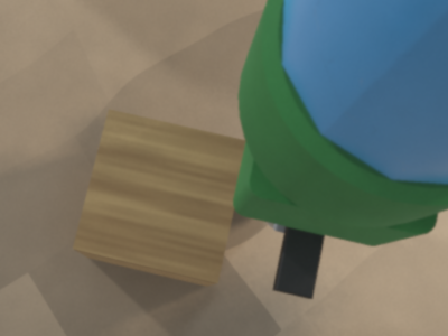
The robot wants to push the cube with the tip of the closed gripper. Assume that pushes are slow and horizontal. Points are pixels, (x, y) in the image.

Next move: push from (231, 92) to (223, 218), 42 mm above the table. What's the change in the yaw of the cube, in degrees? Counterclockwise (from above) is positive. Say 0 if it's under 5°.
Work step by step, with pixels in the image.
In the image, it goes mostly down.
The center of mass is at (161, 204). Projected to the push's height, it's at (161, 198).
The push's line passes right of the center of mass.
Pushing down, right of the center of mass, turns it clockwise.
Answer: -47
